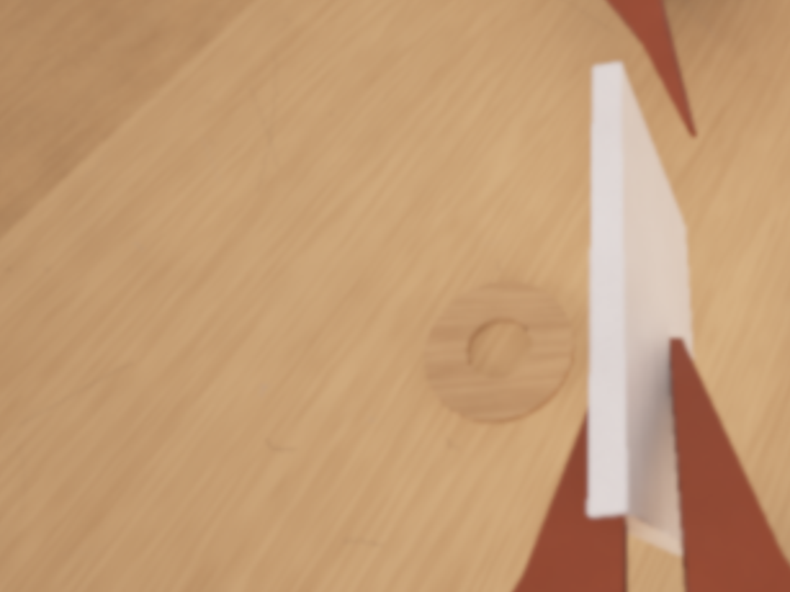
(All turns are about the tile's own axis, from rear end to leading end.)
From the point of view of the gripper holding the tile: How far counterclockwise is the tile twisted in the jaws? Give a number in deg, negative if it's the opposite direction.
12

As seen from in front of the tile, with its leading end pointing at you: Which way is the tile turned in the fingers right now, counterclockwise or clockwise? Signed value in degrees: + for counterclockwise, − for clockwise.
-12
